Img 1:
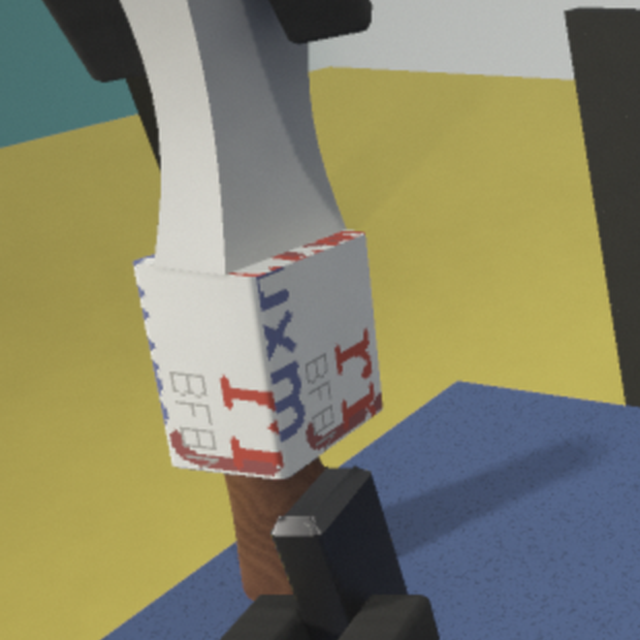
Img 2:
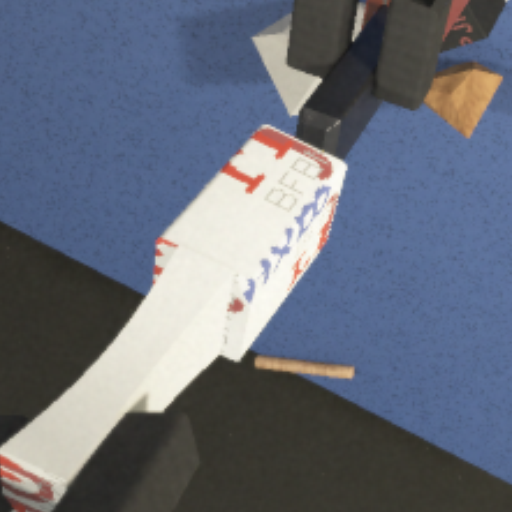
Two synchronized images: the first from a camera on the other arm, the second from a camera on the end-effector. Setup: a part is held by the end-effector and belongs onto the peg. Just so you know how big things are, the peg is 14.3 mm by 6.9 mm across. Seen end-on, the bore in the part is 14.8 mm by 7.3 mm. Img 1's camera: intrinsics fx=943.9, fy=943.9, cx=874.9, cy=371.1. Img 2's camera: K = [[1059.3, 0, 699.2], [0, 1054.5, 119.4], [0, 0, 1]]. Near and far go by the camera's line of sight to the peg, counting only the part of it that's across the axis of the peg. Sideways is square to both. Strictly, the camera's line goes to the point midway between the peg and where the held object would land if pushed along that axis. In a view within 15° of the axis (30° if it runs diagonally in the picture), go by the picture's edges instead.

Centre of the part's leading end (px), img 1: (286, 436)
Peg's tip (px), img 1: (319, 490)
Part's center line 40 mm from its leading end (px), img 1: (239, 112)
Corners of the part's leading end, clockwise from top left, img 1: (168, 468), (287, 397), (386, 409), (285, 482)
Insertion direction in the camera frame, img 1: [0.00, 0.88, 0.48]
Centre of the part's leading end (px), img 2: (295, 185)
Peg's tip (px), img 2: (310, 152)
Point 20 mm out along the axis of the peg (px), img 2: (253, 231)
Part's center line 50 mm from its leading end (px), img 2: (73, 457)
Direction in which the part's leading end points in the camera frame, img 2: [0.25, -0.61, 0.75]
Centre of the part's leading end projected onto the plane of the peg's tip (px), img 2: (319, 151)
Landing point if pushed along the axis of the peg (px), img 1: (306, 493)
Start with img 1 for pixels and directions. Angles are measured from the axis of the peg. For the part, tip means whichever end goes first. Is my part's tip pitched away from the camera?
No.
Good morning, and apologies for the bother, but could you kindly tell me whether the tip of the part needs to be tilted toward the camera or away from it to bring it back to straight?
Away
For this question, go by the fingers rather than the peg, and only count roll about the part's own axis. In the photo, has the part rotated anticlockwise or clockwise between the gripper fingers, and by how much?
It has rotated 23° clockwise between the fingers.
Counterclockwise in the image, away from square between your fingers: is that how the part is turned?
No
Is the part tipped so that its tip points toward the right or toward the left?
Its tip points toward the left.
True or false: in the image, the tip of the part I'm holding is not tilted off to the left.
False
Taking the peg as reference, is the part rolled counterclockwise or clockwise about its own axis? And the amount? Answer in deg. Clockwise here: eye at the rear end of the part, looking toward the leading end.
Clockwise, 4 degrees
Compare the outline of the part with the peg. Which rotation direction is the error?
Clockwise
